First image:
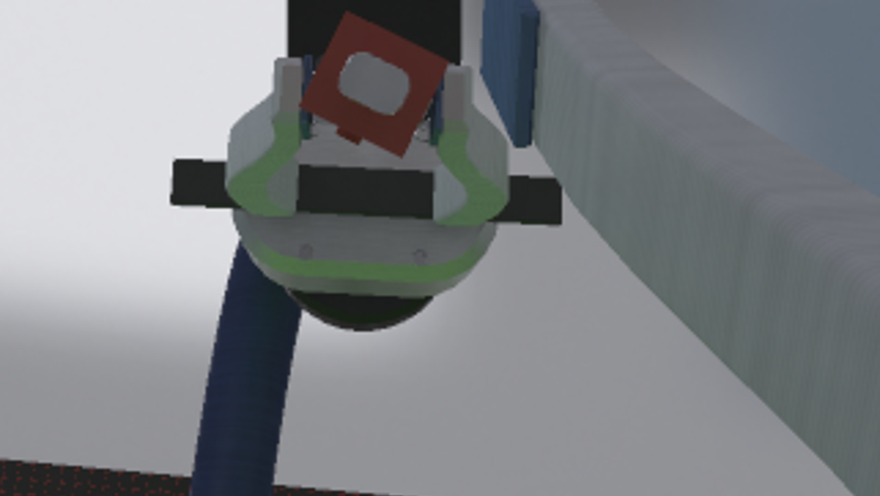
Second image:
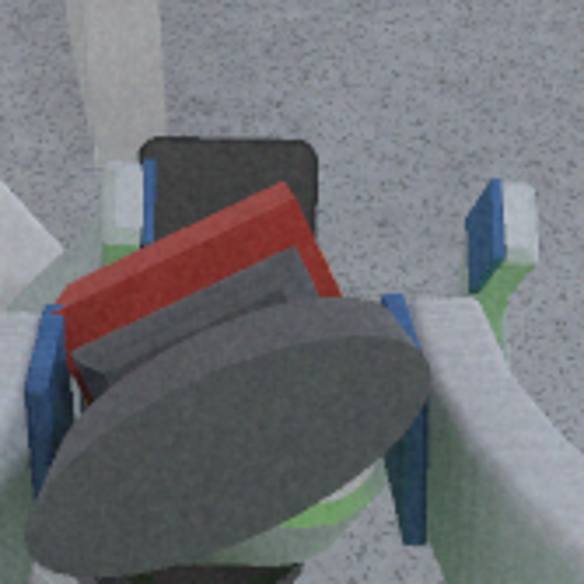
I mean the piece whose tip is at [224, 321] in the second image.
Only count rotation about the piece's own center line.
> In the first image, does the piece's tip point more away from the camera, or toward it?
Toward
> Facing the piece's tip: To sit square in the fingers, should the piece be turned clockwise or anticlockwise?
Anticlockwise
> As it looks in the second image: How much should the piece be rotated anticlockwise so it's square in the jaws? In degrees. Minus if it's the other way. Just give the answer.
-24
